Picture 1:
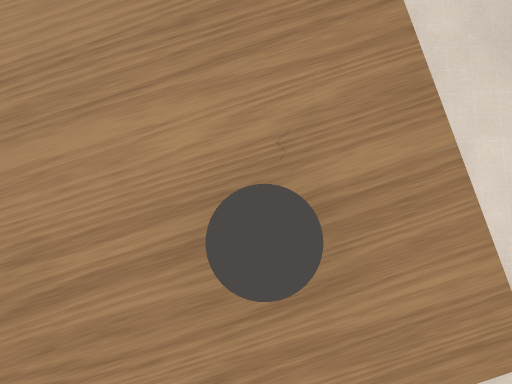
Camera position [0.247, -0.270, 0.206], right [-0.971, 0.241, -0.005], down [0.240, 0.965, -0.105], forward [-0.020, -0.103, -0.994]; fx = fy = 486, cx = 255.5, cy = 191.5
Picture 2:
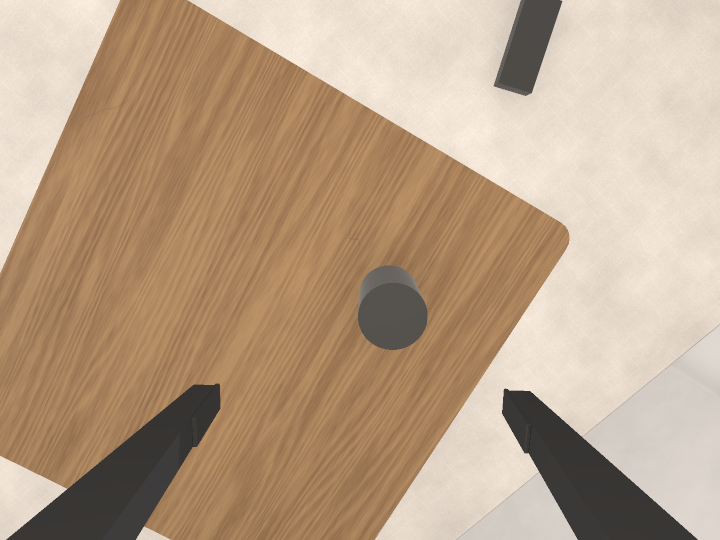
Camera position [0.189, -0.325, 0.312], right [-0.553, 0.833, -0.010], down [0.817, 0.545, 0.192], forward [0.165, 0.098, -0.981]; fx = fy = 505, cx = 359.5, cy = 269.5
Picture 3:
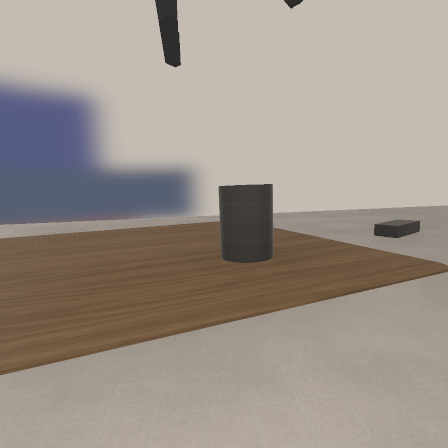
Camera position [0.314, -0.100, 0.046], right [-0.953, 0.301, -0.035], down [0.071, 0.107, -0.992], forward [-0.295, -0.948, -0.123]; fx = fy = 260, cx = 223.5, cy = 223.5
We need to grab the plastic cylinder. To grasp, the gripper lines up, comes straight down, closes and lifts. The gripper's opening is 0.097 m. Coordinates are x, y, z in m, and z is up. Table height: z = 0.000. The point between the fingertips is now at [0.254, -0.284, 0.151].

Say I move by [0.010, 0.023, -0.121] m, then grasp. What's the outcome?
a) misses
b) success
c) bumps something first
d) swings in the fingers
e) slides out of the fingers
e
